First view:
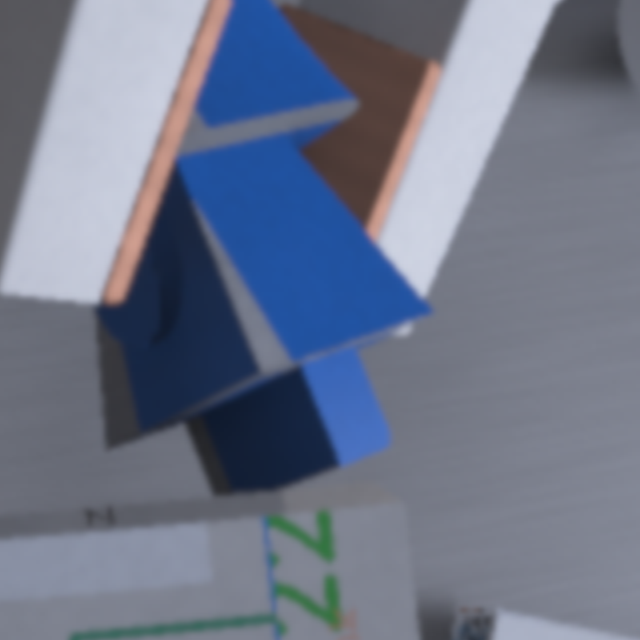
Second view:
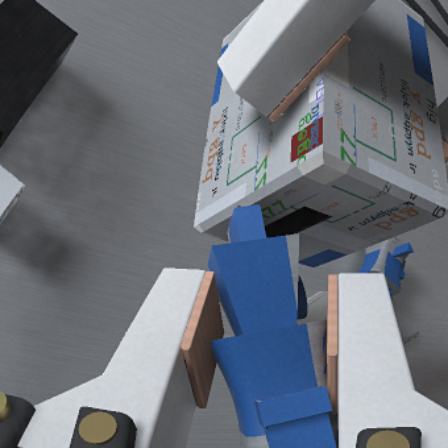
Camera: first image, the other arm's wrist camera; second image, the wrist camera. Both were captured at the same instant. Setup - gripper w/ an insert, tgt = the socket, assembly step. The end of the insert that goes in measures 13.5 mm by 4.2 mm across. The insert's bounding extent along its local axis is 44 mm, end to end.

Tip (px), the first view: (303, 480)
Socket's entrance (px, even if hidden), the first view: (143, 521)
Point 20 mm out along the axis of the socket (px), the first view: (114, 195)
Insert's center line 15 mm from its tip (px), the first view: (212, 253)
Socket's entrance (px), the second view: (290, 225)
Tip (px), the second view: (242, 217)
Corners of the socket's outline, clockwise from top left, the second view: (253, 232), (304, 207), (330, 216), (278, 240)
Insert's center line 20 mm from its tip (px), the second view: (265, 334)
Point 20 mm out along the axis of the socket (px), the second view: (287, 334)
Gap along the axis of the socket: 2 mm
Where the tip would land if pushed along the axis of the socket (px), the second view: (242, 209)
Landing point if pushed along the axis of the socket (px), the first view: (306, 505)
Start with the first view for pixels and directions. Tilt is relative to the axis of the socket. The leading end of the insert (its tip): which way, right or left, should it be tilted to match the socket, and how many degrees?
Left, 16°
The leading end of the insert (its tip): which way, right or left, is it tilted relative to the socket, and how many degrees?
Right, 16°
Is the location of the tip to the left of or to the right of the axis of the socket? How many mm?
10 mm right
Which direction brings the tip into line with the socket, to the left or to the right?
Left
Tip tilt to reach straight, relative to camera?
3° toward the camera.
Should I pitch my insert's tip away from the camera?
No.
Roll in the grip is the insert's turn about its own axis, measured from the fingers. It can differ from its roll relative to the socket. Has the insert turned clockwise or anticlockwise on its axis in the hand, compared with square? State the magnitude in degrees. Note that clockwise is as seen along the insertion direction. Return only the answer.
16° clockwise
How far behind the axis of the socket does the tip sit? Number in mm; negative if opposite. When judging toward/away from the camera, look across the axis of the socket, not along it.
+2
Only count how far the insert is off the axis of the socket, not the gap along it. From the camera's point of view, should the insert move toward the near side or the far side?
Toward the near side.
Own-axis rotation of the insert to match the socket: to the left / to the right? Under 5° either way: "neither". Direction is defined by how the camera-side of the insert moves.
Left
